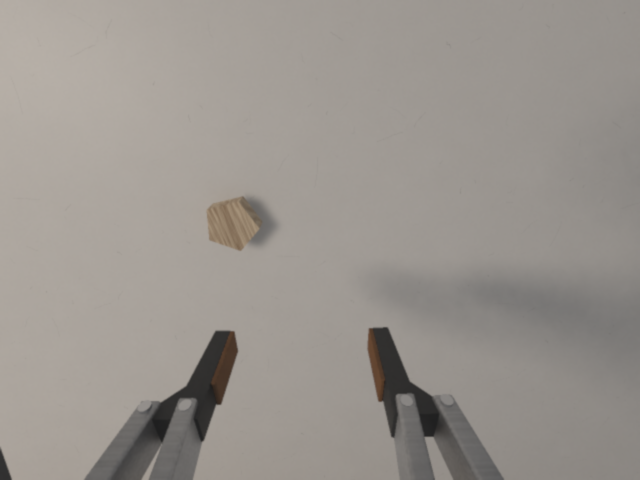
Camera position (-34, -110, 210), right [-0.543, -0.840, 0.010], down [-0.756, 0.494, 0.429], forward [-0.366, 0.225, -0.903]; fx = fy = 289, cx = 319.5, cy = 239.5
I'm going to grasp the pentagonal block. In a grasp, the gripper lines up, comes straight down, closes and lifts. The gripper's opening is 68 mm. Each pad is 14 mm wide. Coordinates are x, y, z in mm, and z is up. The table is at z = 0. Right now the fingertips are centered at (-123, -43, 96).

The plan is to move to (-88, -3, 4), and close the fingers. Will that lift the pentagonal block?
No

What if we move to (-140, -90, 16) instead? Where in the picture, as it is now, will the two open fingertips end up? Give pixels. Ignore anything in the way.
(326, 249) and (416, 247)

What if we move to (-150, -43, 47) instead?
(278, 312) and (374, 310)

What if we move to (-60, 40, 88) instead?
(43, 318) and (171, 315)

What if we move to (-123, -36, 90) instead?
(230, 337) and (355, 334)
